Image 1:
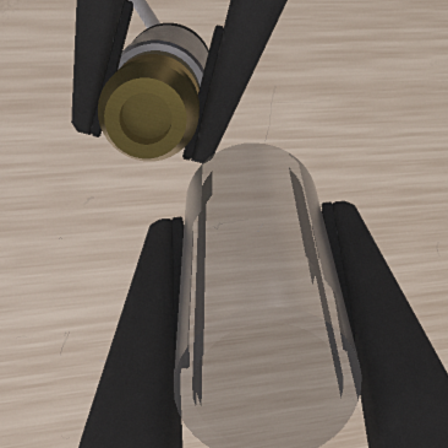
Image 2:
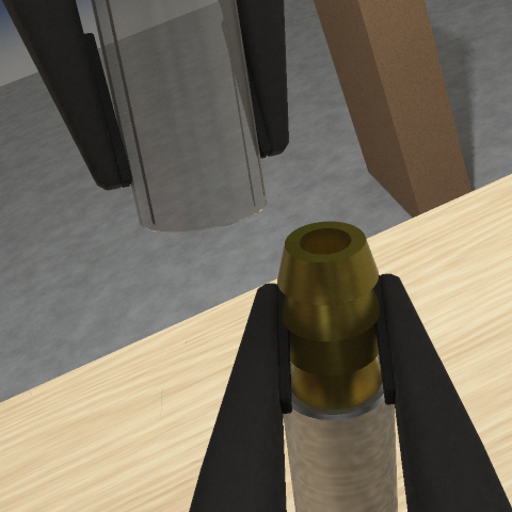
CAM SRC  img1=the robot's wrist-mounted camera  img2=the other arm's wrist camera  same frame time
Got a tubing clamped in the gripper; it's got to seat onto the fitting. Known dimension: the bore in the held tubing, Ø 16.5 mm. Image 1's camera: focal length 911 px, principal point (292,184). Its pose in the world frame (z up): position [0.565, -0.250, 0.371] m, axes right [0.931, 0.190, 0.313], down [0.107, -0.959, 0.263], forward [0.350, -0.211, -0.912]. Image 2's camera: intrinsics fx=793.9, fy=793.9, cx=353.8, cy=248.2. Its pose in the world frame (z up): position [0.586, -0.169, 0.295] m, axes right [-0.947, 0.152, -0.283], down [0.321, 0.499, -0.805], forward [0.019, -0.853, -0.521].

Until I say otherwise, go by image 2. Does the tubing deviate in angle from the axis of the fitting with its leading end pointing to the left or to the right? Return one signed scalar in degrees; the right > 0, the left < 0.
2
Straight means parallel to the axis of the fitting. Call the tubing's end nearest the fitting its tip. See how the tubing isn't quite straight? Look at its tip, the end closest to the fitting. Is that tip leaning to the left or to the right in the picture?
Right
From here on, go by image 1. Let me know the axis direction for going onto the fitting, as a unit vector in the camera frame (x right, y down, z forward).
[-0.08, -0.23, 0.97]
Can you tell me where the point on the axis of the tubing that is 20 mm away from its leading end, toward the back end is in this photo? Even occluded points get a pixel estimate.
(257,266)
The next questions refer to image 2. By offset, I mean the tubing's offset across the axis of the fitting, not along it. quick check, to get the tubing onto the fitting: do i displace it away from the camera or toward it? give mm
toward the camera, 9.9 mm
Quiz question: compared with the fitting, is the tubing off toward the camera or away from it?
Away from it
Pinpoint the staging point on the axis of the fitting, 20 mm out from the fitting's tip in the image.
(315,118)
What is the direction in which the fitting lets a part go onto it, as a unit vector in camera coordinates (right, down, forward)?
[0.05, 0.86, 0.51]
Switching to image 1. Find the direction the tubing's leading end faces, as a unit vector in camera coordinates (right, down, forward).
[-0.08, -0.41, 0.91]
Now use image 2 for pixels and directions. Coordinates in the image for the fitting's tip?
(325,241)
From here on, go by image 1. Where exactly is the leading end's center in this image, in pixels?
(251,203)
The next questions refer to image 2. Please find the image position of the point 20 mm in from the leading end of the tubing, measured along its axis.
(180,86)
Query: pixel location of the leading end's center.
(204,211)
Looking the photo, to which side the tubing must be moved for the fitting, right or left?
Right
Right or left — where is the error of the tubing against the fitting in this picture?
Left
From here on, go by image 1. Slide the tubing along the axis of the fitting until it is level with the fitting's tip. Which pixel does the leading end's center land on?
(251,199)
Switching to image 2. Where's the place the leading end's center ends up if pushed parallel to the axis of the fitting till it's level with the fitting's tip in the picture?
(206,224)
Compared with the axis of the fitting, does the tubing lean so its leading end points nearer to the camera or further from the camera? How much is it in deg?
Nearer, 11 degrees
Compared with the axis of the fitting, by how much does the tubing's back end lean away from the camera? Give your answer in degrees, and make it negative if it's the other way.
11
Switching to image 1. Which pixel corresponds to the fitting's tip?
(145,118)
